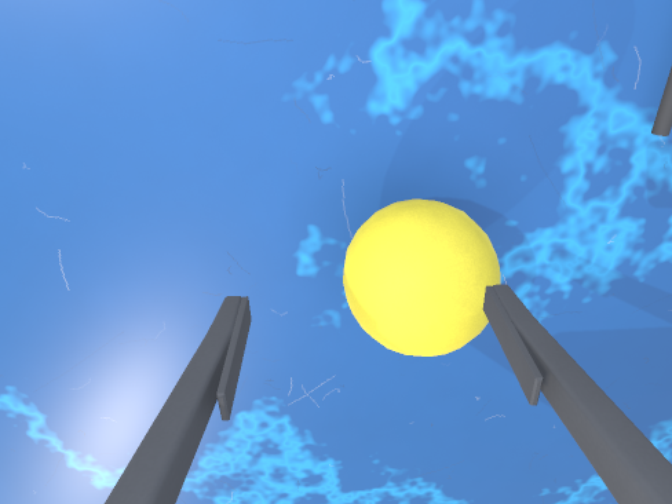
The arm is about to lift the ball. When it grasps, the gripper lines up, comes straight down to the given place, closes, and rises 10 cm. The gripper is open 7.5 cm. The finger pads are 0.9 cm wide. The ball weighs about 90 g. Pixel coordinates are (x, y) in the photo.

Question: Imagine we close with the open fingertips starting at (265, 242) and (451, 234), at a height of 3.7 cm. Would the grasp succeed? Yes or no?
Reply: No
